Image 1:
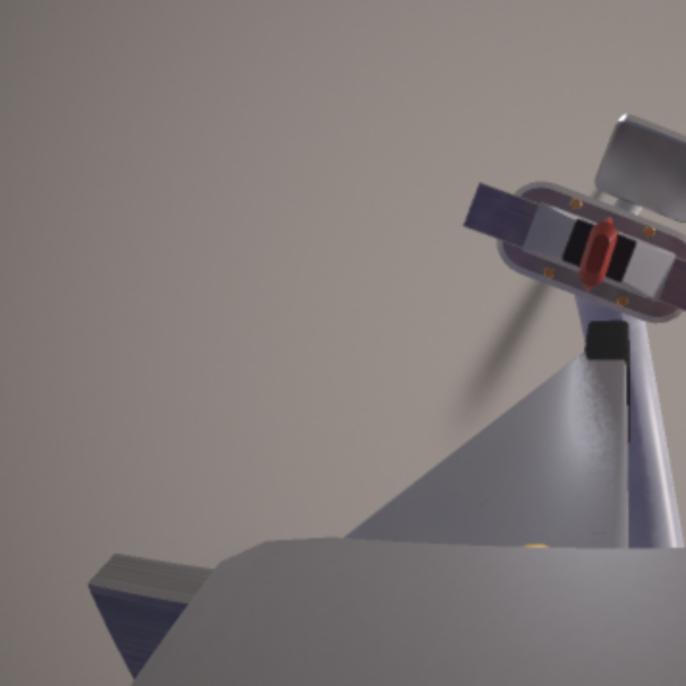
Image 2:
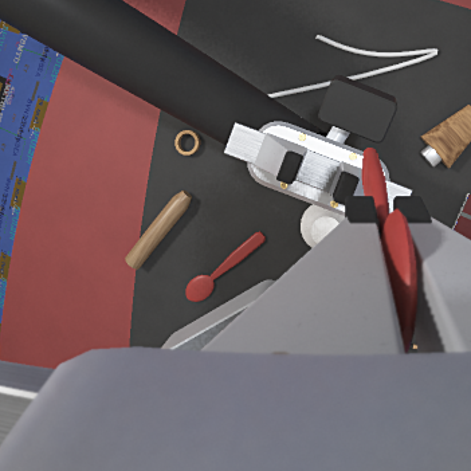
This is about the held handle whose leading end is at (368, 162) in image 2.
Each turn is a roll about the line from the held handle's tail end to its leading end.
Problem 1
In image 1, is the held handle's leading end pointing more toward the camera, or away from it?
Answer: Toward

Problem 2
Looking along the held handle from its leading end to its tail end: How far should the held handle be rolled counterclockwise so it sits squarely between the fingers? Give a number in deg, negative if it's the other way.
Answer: -4

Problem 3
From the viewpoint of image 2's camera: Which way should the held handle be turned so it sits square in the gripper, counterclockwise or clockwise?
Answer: Counterclockwise
